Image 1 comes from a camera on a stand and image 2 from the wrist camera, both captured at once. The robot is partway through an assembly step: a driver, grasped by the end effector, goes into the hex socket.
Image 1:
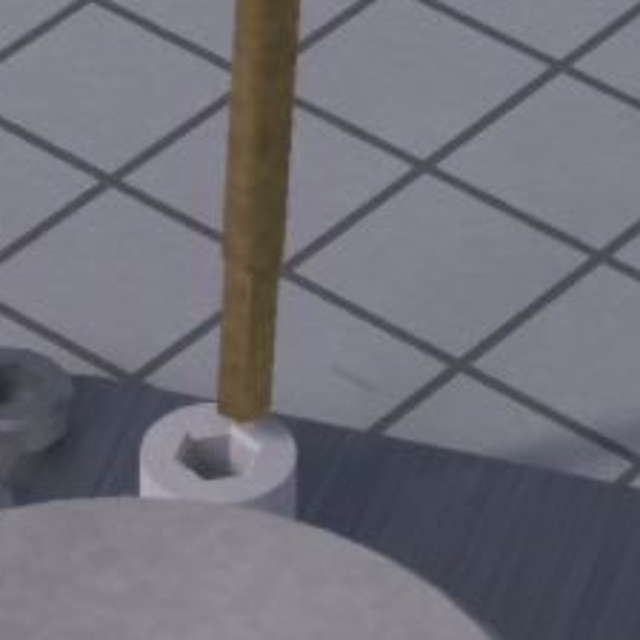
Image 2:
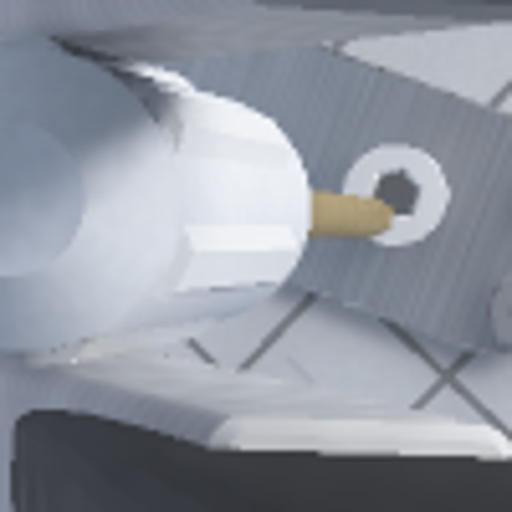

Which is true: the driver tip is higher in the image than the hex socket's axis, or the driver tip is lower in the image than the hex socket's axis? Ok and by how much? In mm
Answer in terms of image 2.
lower, 1.8 mm
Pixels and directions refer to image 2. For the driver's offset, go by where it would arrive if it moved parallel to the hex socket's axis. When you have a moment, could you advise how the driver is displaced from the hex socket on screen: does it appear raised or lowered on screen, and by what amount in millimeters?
Lowered, 1.8 mm
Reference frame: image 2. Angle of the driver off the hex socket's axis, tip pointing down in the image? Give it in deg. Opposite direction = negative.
1
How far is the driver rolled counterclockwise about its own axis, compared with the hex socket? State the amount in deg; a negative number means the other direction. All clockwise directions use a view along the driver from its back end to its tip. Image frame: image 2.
17
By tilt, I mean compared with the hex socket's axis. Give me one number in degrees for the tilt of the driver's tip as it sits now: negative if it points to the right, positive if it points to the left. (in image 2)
-2°
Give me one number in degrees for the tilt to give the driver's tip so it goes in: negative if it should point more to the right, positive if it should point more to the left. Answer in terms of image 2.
+2°
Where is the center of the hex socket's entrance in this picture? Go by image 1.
(218, 452)
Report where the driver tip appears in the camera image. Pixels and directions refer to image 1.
(243, 407)
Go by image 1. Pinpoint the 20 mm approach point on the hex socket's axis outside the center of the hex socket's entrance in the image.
(220, 135)
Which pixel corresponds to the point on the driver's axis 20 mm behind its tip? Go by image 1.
(262, 92)
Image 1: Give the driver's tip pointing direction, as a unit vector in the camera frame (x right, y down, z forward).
[-0.05, 0.80, 0.60]
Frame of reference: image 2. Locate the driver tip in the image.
(375, 218)
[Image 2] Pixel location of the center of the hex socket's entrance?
(394, 195)
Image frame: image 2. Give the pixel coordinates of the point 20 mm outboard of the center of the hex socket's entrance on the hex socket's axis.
(376, 195)
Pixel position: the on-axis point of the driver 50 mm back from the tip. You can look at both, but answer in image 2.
(289, 213)
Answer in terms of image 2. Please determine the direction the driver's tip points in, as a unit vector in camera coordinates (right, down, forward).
[0.23, -0.02, 0.97]
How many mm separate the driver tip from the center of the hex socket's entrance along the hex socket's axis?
1.4 mm
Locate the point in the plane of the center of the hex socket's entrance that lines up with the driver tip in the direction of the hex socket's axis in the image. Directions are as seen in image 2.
(376, 217)
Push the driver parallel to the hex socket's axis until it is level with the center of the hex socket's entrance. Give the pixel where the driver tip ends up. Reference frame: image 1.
(242, 428)
